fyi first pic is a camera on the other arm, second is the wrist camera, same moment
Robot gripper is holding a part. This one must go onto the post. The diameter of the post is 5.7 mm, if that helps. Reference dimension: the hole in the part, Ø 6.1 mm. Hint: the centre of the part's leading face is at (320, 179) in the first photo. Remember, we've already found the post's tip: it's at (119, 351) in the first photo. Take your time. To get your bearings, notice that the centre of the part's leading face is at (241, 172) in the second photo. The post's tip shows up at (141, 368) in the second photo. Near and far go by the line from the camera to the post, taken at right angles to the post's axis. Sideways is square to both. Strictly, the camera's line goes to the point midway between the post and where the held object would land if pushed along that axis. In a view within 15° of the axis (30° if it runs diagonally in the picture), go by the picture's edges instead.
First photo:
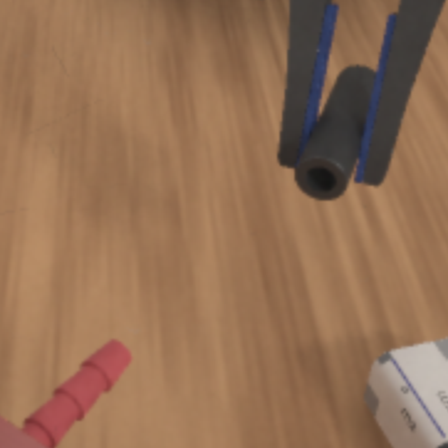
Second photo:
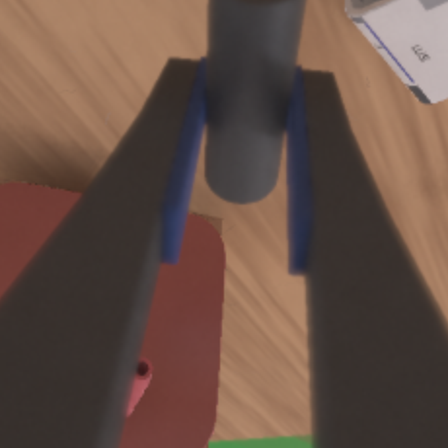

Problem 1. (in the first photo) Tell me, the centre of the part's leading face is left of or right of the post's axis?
Right
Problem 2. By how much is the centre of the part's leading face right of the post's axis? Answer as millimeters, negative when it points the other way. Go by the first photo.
4.6
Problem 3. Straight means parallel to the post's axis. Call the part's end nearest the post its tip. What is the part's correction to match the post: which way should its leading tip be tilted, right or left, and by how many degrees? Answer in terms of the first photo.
Left, 12 degrees
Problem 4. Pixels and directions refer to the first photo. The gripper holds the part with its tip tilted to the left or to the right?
The tip is tilted to the right.
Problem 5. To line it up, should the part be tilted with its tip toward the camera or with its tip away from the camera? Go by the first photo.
Tilt it 6° with its tip away from the camera.
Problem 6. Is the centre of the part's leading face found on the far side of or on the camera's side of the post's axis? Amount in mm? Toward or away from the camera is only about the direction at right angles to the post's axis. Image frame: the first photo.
5.3 mm to the far side
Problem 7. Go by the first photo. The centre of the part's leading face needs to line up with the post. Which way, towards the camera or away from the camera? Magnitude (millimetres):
5.3 mm towards
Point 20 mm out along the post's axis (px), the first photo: (193, 275)
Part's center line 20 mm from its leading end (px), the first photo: (342, 125)
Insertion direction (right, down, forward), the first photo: [-0.61, 0.50, -0.62]
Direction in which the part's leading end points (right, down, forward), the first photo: [-0.40, 0.57, -0.72]
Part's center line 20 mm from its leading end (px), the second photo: (249, 80)
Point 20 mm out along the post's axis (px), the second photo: (161, 331)
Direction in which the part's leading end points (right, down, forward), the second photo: [-0.05, 0.68, 0.73]
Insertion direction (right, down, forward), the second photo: [-0.29, 0.65, 0.71]
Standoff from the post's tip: 63.5 mm
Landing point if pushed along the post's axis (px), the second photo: (154, 335)
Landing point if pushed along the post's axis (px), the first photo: (128, 386)
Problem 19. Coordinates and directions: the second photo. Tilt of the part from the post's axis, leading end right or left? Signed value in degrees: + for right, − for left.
13
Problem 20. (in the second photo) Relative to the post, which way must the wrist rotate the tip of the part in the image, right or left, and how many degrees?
Left, 13 degrees
